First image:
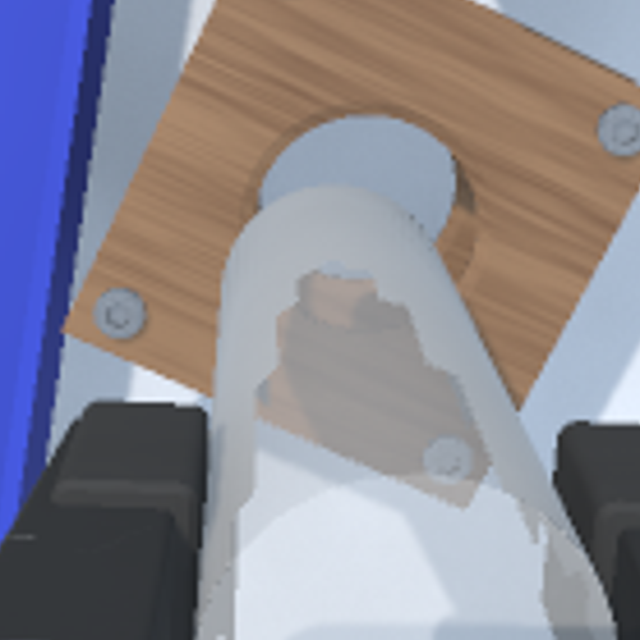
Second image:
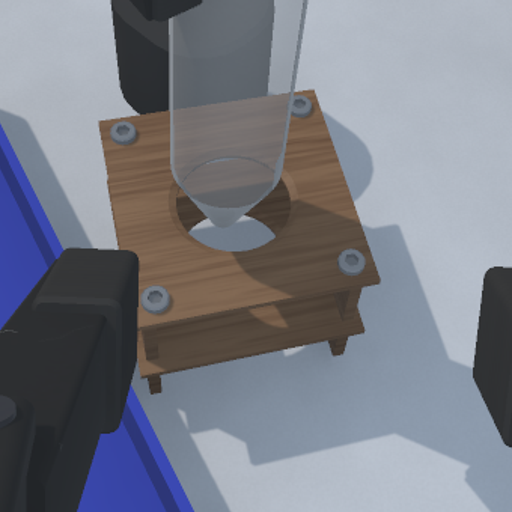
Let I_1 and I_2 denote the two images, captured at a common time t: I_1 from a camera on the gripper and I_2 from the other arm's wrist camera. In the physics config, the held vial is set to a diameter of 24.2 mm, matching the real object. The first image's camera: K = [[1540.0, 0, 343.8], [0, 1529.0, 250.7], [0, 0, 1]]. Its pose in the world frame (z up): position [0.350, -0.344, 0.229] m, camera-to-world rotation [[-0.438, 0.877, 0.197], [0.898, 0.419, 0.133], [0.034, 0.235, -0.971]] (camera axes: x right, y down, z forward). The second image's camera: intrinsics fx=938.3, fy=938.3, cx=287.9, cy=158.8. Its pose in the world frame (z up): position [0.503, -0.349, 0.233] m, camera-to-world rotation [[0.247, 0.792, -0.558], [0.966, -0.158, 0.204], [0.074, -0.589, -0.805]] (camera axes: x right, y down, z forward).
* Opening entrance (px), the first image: (366,227)
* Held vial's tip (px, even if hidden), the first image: (324,246)
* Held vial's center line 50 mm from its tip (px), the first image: (349,376)
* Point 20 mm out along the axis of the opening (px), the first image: (375,267)
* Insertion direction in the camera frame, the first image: [-0.03, -0.23, 0.97]
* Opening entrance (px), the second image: (233,199)
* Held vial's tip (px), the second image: (222,216)
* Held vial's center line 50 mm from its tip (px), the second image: (233,73)
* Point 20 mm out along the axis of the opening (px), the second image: (236,149)
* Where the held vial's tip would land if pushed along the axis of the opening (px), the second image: (222,217)
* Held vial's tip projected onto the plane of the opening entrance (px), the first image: (324,246)

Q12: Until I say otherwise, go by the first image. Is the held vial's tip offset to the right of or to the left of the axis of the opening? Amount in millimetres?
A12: Left, 5.1 mm

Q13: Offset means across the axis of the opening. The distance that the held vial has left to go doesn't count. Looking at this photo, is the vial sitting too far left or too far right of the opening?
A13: It's sitting too far left.

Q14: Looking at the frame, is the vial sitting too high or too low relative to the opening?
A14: Too low

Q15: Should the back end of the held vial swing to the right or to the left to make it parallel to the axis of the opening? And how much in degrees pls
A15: Left, 1°

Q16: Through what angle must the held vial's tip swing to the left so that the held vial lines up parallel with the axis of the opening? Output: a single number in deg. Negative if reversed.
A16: -1

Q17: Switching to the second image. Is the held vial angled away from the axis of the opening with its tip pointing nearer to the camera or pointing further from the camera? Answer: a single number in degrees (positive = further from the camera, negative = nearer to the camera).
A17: -1

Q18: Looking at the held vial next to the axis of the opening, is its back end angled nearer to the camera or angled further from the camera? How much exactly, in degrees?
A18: Further, 1°
